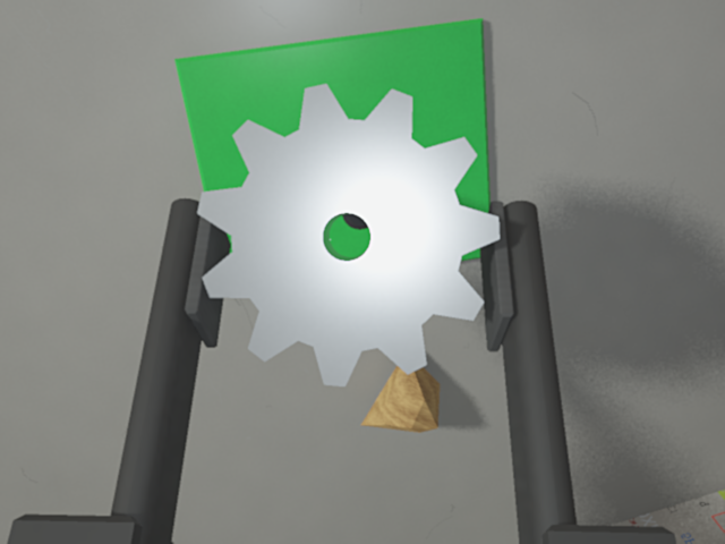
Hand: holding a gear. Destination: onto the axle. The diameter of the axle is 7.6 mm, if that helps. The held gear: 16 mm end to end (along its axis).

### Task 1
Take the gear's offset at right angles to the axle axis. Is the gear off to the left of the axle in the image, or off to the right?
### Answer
It's off to the left.

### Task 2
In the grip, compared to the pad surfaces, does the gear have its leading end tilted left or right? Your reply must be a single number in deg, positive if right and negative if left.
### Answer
0

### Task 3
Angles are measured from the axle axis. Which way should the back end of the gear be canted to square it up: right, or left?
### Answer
It should be canted right.

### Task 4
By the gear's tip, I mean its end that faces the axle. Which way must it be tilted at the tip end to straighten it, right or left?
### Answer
left

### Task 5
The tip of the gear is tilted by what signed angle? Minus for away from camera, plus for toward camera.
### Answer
-21°

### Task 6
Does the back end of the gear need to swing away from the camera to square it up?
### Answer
Yes

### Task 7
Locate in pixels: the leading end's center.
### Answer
[351, 235]

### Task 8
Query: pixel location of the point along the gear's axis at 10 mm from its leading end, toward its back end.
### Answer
[348, 236]

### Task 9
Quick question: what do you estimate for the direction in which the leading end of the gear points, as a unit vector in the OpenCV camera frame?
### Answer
[0.03, -0.07, 1.00]

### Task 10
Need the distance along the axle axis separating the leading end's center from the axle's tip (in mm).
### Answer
10

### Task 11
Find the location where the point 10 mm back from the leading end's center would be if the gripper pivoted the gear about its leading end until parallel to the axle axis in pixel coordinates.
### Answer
[356, 255]

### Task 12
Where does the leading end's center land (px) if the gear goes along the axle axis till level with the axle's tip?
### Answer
[346, 217]
